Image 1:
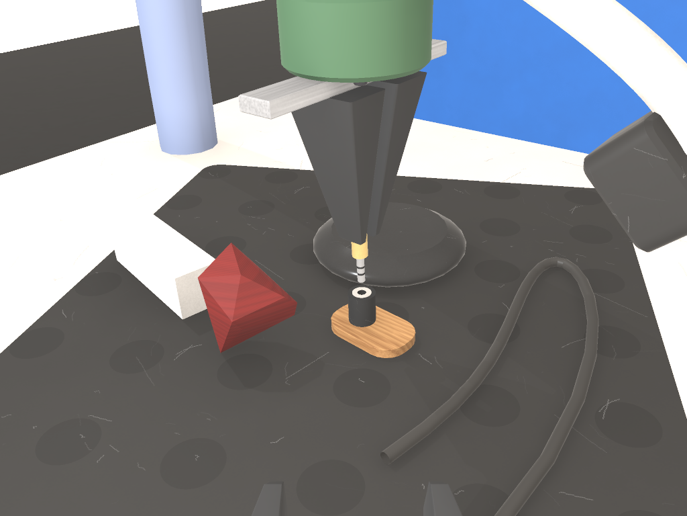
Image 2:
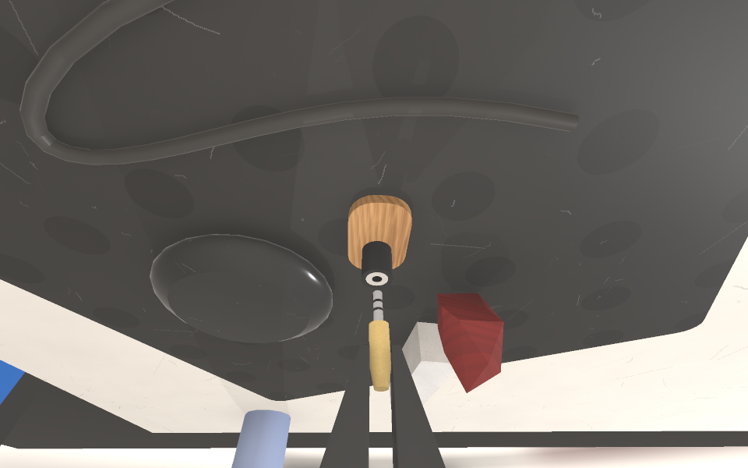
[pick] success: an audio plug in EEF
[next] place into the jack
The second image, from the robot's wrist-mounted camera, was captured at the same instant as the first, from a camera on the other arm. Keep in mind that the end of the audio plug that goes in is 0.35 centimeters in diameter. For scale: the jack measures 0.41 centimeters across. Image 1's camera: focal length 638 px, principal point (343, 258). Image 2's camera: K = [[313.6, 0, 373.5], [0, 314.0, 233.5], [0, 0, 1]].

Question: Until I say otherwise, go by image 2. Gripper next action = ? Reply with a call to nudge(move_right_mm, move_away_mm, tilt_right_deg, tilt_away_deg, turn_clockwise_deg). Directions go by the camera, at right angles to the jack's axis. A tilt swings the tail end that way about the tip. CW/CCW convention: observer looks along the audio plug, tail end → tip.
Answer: nudge(-0.1, 0.0, -2, -1, 0)
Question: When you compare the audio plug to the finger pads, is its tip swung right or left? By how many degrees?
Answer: left, 2 degrees
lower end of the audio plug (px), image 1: (361, 281)
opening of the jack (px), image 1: (361, 292)
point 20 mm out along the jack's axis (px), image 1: (361, 254)
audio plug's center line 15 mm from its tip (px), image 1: (359, 253)
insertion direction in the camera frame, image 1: [0.03, 0.86, 0.50]
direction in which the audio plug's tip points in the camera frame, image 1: [0.06, 0.86, 0.51]
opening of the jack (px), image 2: (377, 279)
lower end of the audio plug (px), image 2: (377, 291)
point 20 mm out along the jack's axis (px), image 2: (377, 324)
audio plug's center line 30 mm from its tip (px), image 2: (380, 370)
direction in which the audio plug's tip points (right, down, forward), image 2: [-0.03, -0.72, 0.69]
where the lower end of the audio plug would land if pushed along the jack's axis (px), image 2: (377, 279)
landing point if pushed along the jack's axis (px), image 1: (361, 292)
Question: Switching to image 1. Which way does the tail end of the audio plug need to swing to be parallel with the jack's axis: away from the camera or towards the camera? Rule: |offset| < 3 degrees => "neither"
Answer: neither
